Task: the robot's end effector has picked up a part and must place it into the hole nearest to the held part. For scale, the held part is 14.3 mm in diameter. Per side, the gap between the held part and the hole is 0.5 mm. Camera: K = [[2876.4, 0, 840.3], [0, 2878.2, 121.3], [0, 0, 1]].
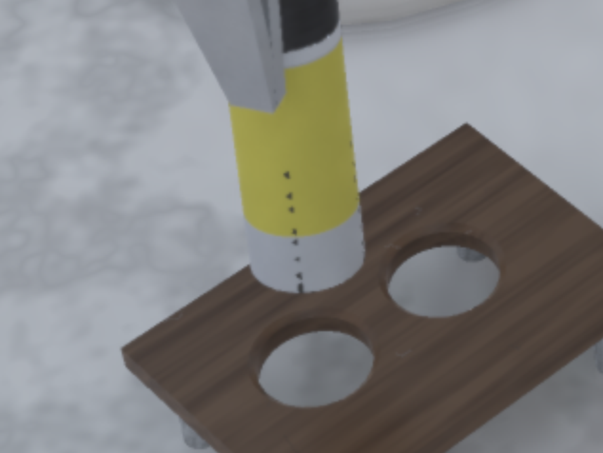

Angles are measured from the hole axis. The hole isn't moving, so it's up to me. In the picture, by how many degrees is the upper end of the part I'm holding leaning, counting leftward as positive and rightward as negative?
-4°
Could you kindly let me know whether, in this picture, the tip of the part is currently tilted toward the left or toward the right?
The tip is tilted toward the left.
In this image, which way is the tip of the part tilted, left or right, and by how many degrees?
Left, 4 degrees
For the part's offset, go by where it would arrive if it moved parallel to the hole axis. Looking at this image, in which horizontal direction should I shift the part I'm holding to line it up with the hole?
To the left.
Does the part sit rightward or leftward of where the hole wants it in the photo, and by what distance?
Rightward, 1.7 mm
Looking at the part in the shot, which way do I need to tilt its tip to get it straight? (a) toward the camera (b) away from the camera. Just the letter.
b
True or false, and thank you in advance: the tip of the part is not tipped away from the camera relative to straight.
True
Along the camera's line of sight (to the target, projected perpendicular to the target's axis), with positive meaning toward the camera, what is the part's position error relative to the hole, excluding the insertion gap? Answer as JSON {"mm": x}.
{"mm": 1.3}
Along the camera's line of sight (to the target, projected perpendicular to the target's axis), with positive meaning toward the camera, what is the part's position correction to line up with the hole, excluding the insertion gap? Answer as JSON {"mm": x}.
{"mm": -1.3}
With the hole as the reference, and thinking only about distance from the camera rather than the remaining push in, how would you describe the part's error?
Closer to the camera than the target
